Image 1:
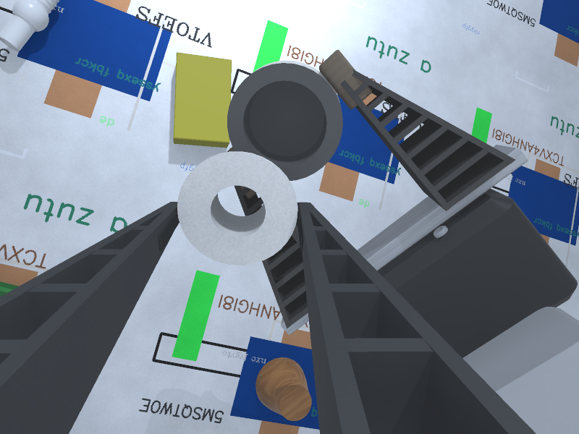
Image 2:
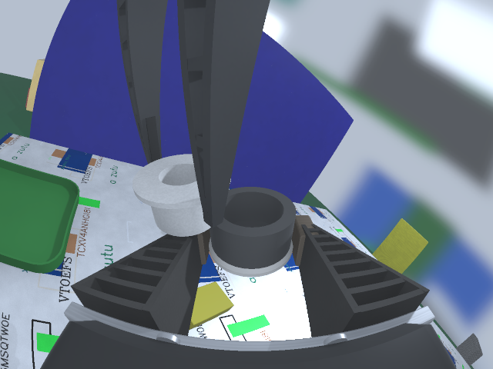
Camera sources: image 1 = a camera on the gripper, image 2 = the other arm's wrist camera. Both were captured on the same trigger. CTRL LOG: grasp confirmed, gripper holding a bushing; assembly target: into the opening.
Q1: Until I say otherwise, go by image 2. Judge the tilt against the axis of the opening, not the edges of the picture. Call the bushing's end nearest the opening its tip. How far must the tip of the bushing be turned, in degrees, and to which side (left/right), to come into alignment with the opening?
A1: 2 degrees, right
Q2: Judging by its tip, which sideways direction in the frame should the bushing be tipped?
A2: Right
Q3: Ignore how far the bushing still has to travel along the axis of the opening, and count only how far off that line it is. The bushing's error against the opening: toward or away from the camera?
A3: Toward
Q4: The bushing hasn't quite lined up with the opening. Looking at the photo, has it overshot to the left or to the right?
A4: It has overshot to the left.
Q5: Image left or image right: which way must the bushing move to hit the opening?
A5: Image right
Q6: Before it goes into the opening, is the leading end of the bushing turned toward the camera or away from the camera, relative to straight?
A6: away
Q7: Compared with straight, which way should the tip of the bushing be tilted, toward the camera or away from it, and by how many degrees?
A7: Toward the camera, 4°
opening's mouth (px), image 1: (284, 124)
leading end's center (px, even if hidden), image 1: (241, 193)
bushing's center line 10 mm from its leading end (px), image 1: (239, 202)
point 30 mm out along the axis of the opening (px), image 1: (280, 137)
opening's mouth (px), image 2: (251, 207)
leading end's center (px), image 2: (186, 213)
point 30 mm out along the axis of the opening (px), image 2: (253, 139)
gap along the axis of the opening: 1.3 mm
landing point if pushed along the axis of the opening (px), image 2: (187, 215)
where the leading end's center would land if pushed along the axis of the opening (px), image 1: (242, 192)
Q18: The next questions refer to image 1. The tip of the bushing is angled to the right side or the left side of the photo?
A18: It is angled to the left side.
